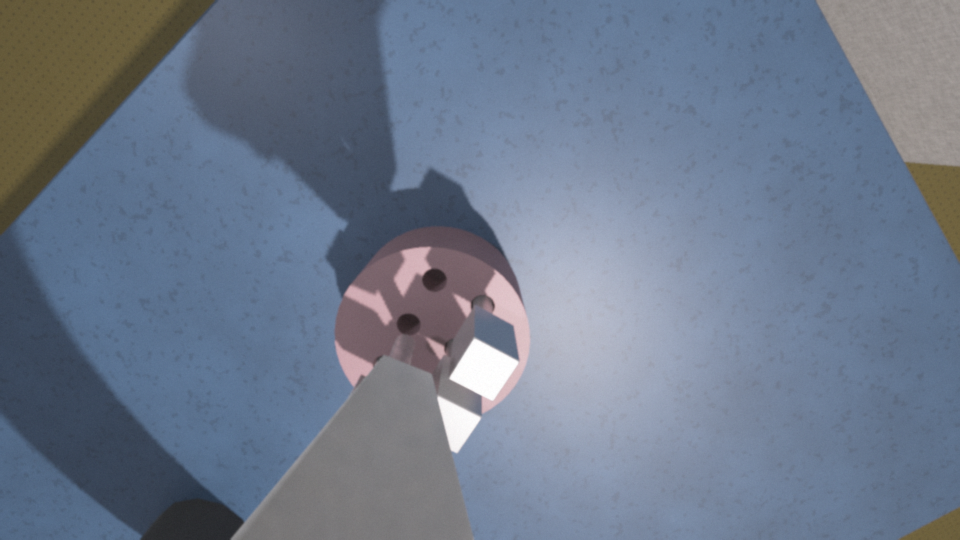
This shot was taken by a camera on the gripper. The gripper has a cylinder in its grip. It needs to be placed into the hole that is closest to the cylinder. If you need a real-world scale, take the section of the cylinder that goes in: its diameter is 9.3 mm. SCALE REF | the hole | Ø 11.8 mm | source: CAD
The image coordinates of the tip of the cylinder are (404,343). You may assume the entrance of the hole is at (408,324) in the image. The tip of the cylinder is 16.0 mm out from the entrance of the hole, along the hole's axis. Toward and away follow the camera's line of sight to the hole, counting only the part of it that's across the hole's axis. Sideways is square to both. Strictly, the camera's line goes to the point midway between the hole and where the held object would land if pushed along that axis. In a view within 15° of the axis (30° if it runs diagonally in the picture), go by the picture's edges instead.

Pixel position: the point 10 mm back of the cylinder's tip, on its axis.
(402,352)
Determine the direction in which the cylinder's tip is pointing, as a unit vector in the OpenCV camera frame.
[-0.03, -0.22, 0.98]
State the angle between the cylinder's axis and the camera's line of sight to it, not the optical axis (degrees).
23.2 deg
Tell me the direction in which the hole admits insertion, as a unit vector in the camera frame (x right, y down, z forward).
[0.00, -0.29, 0.96]
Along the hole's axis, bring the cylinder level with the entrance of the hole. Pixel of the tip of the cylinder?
(410,329)
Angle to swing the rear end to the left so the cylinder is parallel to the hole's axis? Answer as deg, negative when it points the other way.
0.4
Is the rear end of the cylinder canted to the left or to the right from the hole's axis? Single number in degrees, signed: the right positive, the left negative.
0.4
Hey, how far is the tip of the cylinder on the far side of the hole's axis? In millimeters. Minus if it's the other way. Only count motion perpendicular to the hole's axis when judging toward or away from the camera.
2.1
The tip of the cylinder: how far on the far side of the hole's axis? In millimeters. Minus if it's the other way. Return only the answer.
2.1
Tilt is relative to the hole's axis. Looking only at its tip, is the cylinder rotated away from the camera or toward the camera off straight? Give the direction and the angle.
Away from the camera, 5.0°
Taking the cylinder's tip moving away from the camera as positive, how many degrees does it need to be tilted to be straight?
-5.0°
